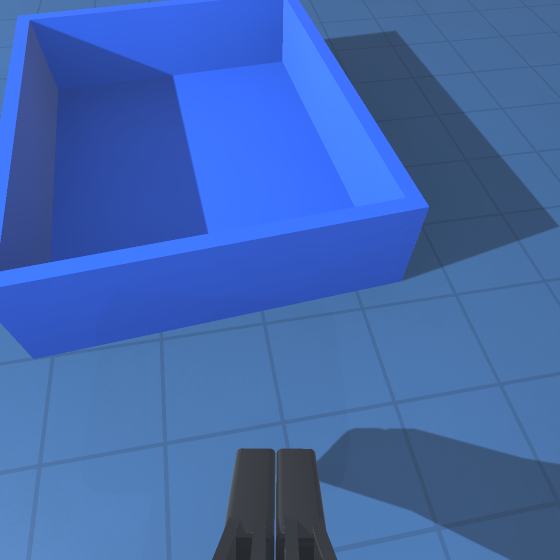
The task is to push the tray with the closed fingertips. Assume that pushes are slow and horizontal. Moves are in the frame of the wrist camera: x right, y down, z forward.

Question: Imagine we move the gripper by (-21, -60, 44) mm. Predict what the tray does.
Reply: It slides along with almost no turn.
